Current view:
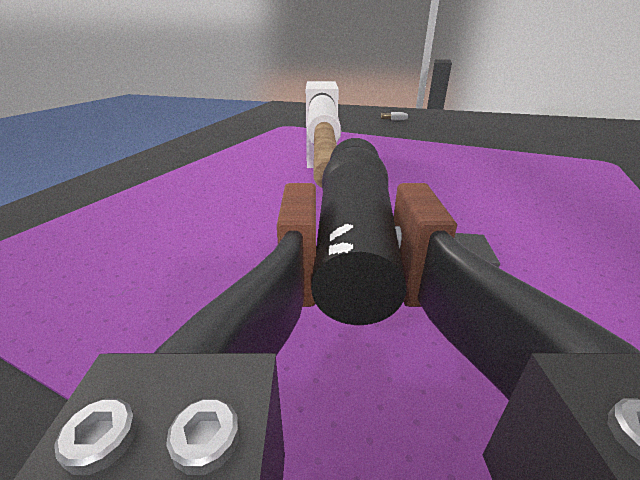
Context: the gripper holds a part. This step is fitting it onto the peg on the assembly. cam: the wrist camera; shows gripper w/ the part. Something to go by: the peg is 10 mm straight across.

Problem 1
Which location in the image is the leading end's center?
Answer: x=354, y=162

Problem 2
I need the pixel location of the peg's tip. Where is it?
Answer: x=327, y=175

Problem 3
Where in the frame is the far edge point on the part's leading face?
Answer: x=357, y=185

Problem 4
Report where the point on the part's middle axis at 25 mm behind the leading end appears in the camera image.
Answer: x=355, y=192

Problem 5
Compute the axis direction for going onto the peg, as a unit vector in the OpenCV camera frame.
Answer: [0.00, -0.52, 0.85]

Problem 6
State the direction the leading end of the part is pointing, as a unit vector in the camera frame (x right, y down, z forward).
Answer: [0.09, -0.52, 0.85]

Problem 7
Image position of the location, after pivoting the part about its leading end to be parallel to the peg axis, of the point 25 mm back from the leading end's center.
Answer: x=363, y=193

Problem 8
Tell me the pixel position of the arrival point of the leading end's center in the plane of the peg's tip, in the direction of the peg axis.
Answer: x=352, y=158

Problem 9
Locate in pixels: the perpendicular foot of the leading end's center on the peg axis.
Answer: x=328, y=180

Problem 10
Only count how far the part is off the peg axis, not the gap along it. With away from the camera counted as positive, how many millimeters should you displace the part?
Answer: 4.3 mm

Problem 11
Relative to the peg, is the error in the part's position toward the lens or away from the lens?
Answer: Toward the lens

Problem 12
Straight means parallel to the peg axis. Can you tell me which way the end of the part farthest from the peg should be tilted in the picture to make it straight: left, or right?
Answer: Right

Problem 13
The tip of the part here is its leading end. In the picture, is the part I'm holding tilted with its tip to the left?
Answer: No

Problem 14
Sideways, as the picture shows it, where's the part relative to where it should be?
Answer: Too far right

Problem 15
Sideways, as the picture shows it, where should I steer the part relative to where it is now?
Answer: Further left
